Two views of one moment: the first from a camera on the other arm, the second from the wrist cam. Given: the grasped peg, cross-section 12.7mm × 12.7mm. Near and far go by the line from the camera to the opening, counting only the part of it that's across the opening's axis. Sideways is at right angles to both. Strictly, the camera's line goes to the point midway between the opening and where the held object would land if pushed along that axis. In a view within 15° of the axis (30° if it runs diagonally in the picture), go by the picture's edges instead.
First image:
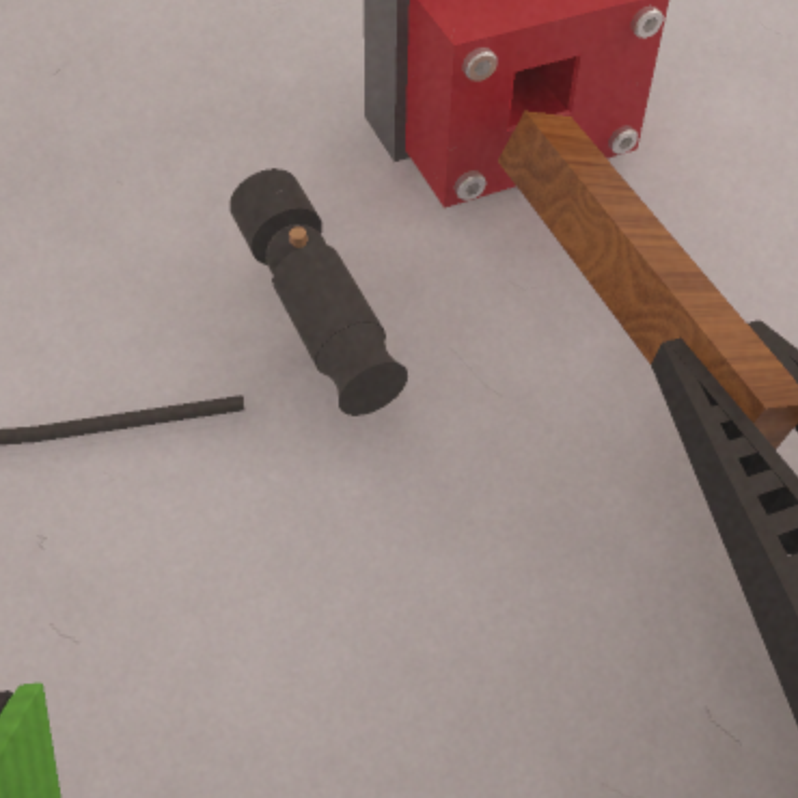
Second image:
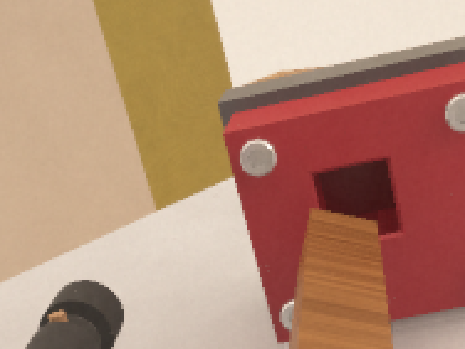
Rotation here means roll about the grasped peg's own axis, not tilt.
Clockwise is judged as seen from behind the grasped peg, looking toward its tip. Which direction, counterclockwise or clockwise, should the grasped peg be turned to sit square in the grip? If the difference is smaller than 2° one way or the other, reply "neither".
counterclockwise

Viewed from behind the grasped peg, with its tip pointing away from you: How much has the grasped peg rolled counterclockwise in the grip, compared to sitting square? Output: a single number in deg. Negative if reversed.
-12

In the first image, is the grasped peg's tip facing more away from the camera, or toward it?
away
